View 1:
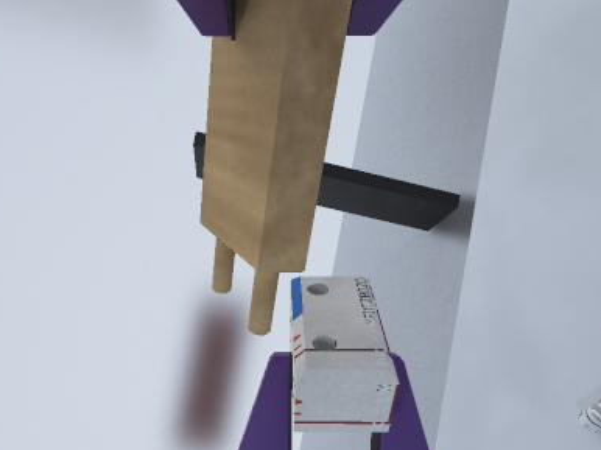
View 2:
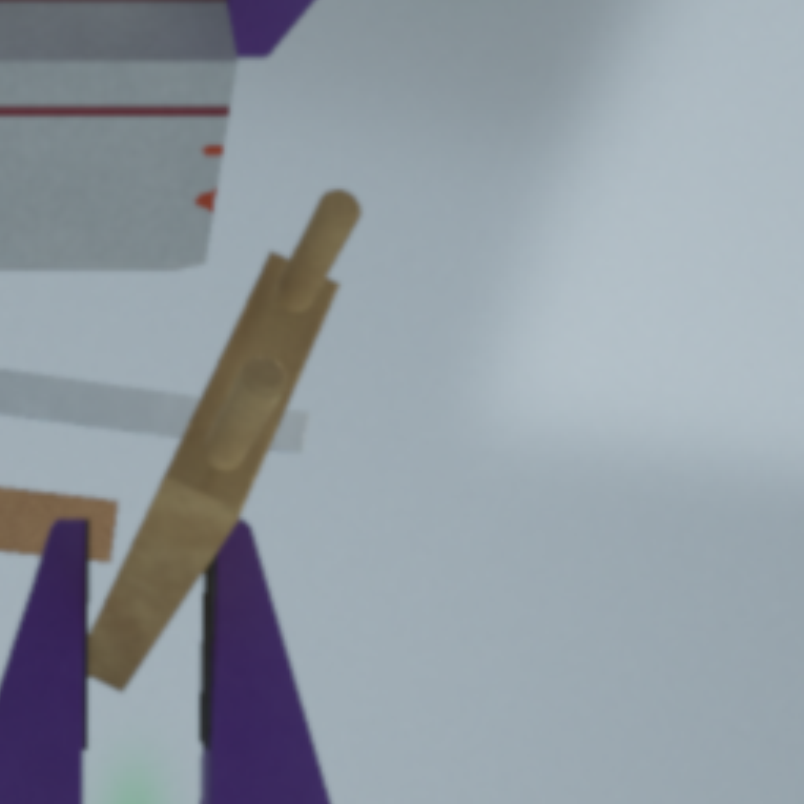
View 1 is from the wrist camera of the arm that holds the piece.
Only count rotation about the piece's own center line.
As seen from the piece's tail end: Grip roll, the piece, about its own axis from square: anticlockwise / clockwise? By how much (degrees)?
anticlockwise, 24°

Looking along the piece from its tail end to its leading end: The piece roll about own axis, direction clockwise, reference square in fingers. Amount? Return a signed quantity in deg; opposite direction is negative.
-24

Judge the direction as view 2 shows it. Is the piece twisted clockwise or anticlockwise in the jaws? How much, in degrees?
clockwise, 24°

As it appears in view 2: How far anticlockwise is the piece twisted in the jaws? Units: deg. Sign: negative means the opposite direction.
-24
